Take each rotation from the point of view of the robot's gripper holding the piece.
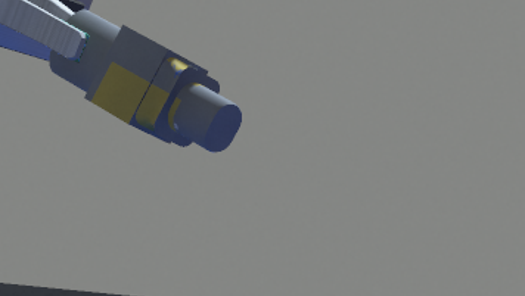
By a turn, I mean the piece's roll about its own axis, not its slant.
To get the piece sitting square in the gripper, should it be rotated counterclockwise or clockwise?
Clockwise
